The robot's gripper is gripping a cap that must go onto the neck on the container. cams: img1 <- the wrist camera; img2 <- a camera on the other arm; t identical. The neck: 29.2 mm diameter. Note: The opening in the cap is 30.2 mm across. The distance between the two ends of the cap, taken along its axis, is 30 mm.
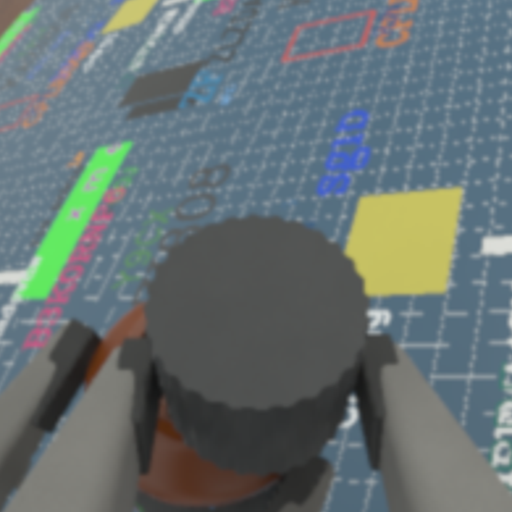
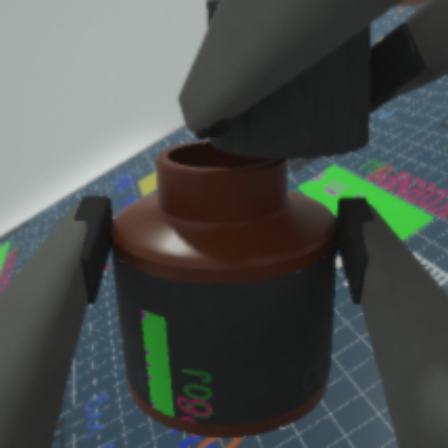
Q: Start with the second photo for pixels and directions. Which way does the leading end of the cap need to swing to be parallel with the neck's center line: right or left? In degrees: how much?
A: 0.1° left
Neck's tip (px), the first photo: (195, 354)
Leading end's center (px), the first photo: (257, 388)
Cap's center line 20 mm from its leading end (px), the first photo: (257, 337)
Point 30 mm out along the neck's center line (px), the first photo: (181, 269)
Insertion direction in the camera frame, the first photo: [-0.04, 0.54, 0.84]
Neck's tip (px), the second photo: (221, 153)
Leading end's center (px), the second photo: (289, 139)
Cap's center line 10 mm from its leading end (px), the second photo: (289, 93)
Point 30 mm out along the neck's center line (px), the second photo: (218, 15)
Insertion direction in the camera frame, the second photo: [0.02, 0.97, 0.23]
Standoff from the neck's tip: 0.30 cm
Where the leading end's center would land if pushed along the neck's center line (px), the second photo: (289, 153)
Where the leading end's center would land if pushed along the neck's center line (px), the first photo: (257, 395)
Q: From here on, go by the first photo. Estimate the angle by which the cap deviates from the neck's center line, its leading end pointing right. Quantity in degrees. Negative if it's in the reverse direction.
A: -0.2
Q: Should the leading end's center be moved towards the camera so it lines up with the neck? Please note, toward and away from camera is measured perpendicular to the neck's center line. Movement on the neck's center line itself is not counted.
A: No
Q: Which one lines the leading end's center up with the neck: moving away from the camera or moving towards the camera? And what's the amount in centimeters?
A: 0.99 cm away
